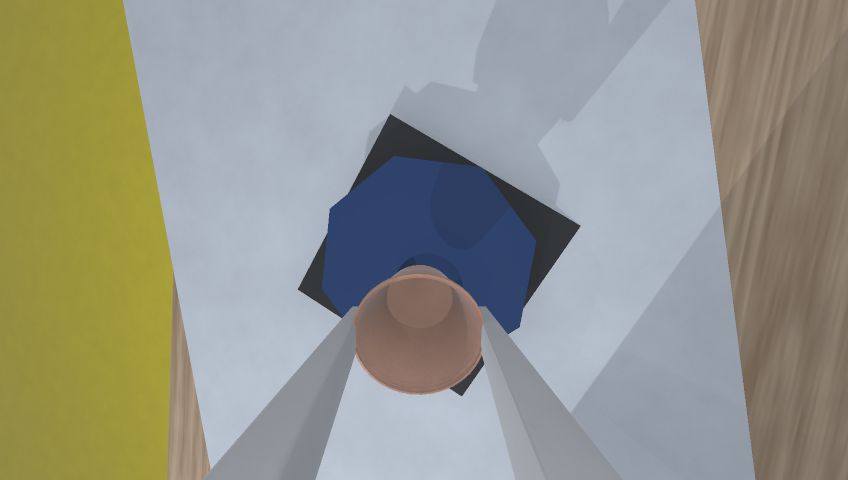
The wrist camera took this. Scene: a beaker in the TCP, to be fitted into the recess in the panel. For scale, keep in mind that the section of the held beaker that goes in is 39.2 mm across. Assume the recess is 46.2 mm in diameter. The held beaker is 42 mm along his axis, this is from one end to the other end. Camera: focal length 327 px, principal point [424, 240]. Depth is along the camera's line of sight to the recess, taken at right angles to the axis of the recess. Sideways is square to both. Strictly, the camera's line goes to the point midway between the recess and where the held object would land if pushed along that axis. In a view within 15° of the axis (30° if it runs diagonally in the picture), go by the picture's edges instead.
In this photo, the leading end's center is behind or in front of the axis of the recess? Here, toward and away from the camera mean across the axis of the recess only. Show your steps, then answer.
Leading end at [419, 297], recess at [427, 287]
Gap along the axis ≈ 31.7 mm
Pushed straight in, it lands at [428, 283]
Its miss has a component of 3.7 px toward the viewer
Scale that way ≈ 1.45 px/mm
Offset = 3.7 / 1.45 = 2.6 mm
Final answer: In front

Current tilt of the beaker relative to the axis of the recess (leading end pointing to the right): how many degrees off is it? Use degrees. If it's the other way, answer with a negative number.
-12

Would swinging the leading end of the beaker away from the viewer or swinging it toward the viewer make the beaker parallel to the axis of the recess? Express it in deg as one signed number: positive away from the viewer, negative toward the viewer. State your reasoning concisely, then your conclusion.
Leading end at [419, 297]
30 mm back along its center line: [418, 323]
If it were straight, that would be at [408, 316]
The difference has a component of 1.7 px away from the viewer
At about 1.96 px/mm, that's 1.7 / 1.96 = 0.9 mm
Its rear end leans asin(0.9 / 30) = 2° that way, so its leading end points toward the viewer
Final answer: 2
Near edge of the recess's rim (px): [444, 258]
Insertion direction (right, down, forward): [0.16, -0.12, 0.98]
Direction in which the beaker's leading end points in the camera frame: [0.00, -0.25, 0.97]
